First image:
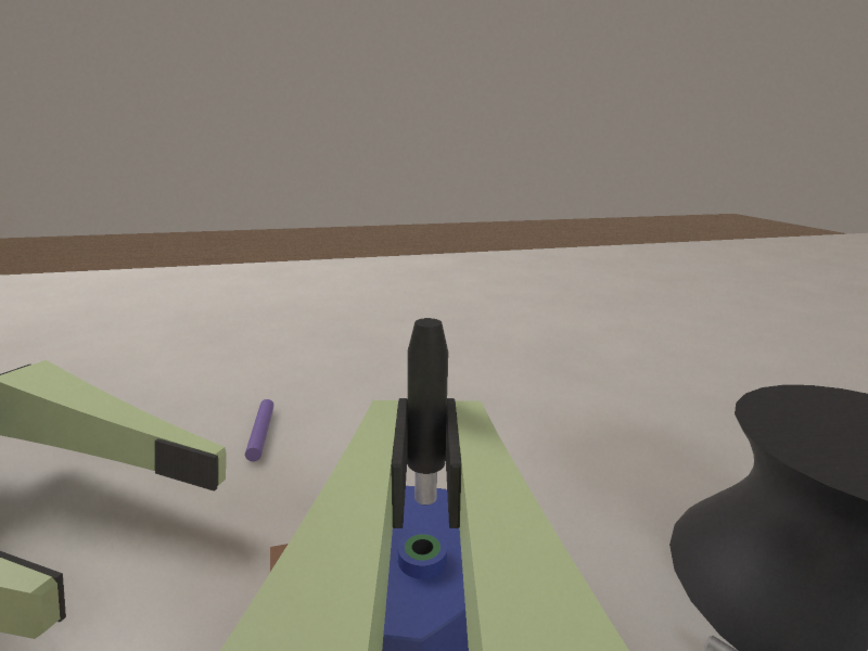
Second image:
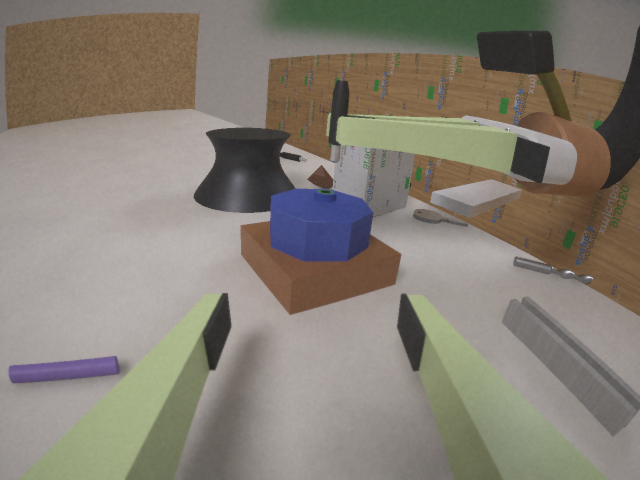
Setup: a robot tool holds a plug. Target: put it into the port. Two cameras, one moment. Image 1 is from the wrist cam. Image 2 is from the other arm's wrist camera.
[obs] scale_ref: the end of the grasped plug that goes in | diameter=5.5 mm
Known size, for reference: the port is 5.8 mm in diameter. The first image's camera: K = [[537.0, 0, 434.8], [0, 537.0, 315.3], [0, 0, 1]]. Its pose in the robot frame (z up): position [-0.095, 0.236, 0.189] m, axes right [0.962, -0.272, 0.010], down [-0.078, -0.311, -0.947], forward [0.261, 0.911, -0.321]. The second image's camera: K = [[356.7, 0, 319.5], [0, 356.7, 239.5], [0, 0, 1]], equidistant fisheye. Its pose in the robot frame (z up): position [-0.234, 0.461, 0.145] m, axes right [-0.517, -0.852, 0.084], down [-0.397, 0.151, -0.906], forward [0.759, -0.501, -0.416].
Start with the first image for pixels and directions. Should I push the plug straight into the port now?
Not yet. Shift the plug 0.7 mm left and 4.1 mm to the far side. Then guide it straight in.
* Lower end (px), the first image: (425, 500)
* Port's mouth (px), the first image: (422, 546)
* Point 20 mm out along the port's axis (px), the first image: (422, 483)
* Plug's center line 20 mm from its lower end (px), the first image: (426, 430)
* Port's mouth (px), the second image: (325, 191)
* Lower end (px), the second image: (334, 161)
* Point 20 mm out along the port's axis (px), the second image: (328, 158)
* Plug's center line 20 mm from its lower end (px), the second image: (337, 127)
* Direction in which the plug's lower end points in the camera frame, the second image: [-0.08, 0.91, 0.41]
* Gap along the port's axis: 18.1 mm
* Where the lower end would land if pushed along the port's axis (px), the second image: (331, 191)
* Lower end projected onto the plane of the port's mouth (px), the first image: (425, 558)
